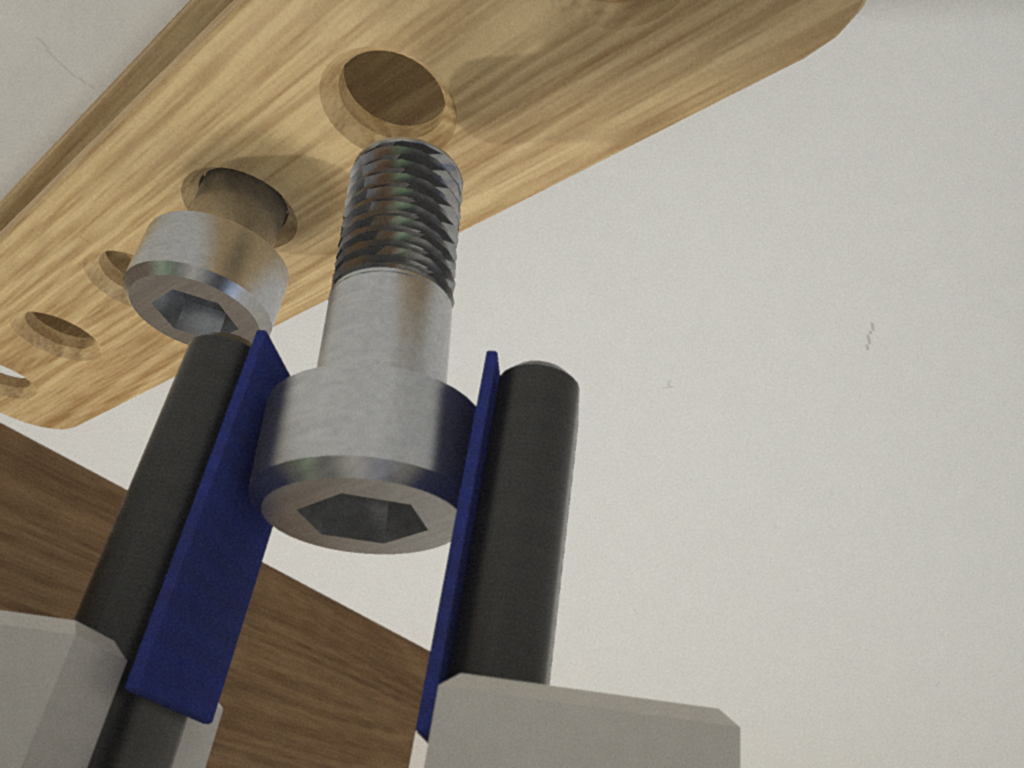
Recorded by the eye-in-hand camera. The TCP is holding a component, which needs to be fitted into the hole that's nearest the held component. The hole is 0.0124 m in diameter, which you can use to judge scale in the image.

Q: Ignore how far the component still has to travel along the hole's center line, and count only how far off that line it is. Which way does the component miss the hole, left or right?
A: right
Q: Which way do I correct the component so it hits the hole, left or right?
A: left
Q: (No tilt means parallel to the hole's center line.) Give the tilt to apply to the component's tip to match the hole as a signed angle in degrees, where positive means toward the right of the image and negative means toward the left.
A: +6°
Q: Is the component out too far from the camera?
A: No
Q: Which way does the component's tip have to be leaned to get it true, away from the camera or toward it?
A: Toward
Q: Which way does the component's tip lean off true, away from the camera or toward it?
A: Away
